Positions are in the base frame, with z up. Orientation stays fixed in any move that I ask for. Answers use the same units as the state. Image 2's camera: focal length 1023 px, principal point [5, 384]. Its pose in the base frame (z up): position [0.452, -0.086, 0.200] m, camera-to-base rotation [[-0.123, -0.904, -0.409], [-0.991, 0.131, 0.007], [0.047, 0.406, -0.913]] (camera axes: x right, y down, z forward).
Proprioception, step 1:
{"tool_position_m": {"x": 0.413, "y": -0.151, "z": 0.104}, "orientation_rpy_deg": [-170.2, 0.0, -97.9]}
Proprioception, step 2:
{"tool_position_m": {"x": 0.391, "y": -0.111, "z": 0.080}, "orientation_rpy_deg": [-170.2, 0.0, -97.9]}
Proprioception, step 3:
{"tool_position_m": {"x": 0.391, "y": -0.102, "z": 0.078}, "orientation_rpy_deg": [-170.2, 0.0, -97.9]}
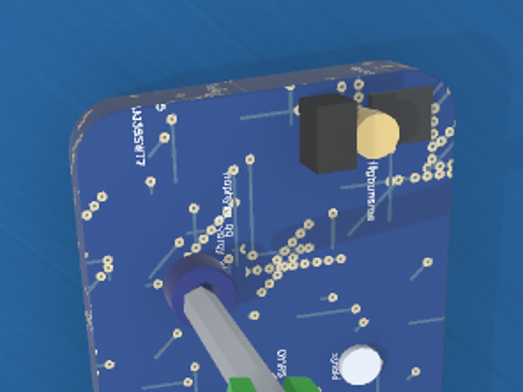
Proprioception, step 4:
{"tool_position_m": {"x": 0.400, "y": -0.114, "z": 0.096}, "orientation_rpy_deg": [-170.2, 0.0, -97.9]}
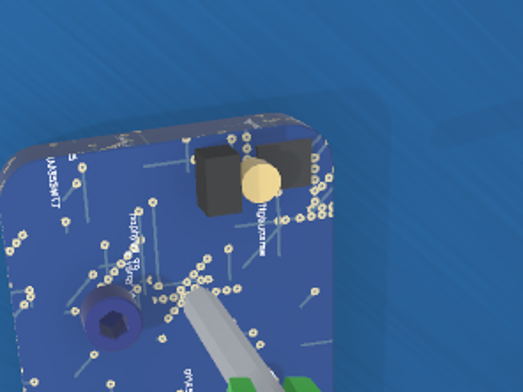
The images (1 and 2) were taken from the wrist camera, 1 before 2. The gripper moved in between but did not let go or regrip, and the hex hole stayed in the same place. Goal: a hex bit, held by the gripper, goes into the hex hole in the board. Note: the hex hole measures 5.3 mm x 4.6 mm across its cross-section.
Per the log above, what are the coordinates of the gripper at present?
{"x": 0.400, "y": -0.114, "z": 0.096}

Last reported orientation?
[-170.2, 0.0, -97.9]

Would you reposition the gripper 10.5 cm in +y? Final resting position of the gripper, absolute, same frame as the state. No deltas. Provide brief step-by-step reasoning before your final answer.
Now at {"x": 0.400, "y": -0.114, "z": 0.096}
Move by {"x": 0.000, "y": 0.105, "z": 0.000}
x: 0.400 + 0.000 = 0.400
y: -0.114 + 0.105 = -0.009
z: 0.096 + 0.000 = 0.096
So: {"x": 0.400, "y": -0.009, "z": 0.096}
